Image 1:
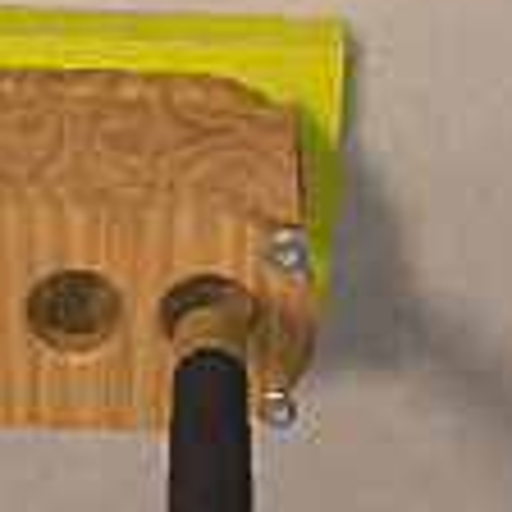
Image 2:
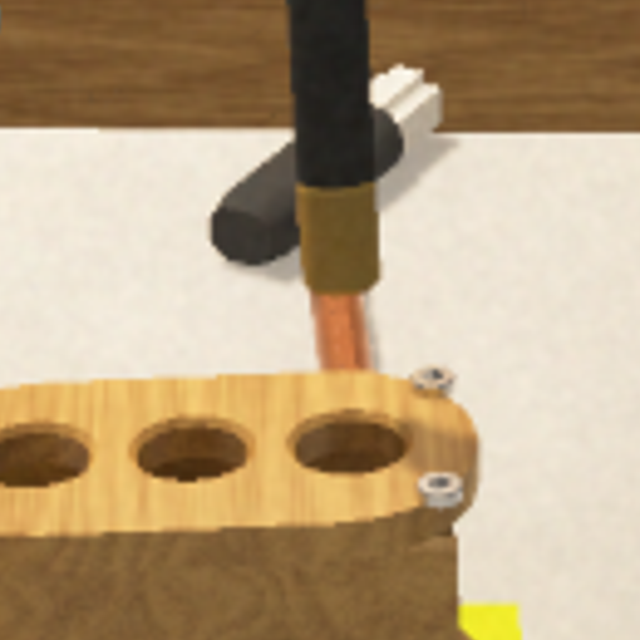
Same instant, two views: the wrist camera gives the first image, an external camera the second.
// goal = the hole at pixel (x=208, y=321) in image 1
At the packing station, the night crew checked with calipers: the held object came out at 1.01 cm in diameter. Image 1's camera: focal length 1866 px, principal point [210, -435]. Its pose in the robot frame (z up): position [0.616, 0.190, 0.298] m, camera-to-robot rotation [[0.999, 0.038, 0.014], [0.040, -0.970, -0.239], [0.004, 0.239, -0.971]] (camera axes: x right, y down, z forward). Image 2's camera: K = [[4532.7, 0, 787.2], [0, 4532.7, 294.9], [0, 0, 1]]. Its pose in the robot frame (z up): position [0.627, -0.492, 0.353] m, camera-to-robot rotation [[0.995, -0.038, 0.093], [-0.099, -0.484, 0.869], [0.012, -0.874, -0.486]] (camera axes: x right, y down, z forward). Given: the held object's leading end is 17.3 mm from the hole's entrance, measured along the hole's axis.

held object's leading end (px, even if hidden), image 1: [210, 339]
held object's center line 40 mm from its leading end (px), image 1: [210, 478]
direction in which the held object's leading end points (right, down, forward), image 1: [0.00, 0.00, 1.00]
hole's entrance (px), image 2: [349, 441]
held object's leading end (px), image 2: [342, 288]
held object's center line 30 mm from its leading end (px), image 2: [330, 60]
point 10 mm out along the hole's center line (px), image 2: [347, 374]
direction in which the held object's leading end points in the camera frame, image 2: [0.03, 0.96, 0.27]
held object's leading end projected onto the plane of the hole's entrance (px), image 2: [346, 403]
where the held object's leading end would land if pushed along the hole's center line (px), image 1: [209, 264]
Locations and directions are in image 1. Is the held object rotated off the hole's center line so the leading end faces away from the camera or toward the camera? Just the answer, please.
away
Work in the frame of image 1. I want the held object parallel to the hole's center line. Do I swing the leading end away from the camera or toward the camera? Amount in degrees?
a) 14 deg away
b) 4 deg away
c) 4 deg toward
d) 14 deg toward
d
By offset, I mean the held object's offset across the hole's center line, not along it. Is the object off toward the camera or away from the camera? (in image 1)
toward the camera
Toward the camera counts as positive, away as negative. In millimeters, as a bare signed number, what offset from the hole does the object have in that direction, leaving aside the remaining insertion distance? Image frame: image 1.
9.7
